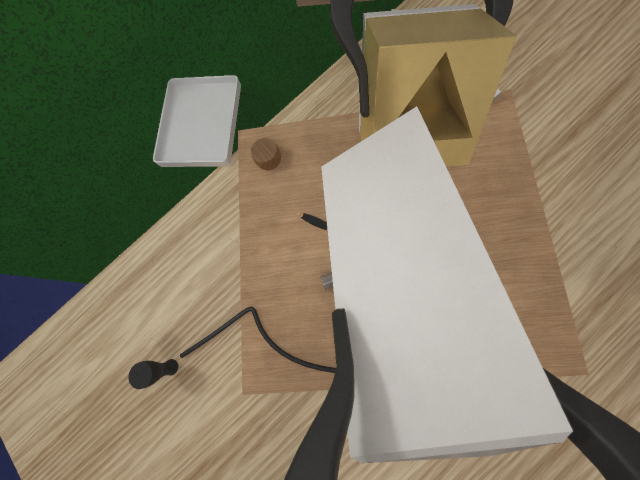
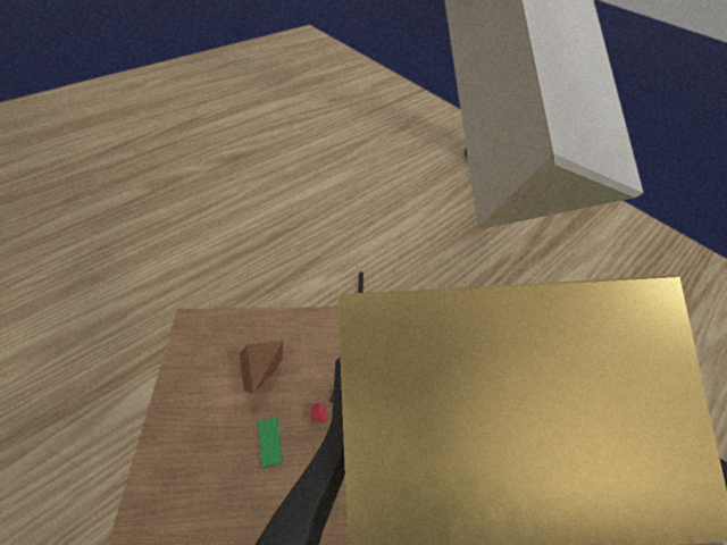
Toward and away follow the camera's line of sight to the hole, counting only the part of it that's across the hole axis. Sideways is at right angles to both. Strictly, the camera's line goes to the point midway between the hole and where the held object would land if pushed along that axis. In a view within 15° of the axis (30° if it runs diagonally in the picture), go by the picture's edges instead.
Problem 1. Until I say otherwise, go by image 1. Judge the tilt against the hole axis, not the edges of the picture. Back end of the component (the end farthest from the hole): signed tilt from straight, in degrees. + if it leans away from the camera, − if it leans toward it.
2°
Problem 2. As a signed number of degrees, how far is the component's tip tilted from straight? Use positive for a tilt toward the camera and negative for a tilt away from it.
+2°
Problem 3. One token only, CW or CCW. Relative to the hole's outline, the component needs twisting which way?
CCW
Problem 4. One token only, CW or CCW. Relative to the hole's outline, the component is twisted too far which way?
CW
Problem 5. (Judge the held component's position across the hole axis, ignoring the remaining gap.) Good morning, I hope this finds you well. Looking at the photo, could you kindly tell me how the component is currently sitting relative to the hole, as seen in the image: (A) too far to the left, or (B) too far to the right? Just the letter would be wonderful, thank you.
A
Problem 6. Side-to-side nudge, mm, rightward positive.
24.9 mm
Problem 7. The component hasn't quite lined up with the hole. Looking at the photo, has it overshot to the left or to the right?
It has overshot to the left.
